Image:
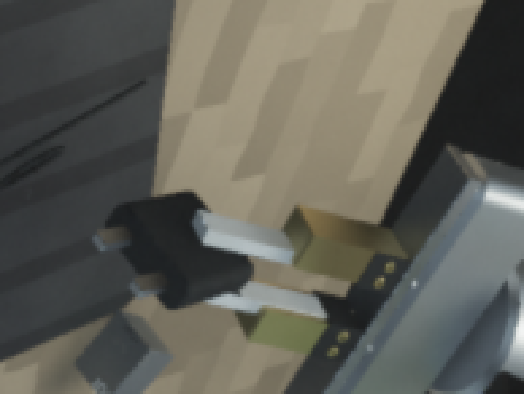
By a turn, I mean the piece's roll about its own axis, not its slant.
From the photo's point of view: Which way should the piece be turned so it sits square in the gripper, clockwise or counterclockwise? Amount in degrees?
counterclockwise, 9.4 degrees

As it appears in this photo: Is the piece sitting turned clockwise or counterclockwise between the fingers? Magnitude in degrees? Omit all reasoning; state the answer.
clockwise, 9.4 degrees
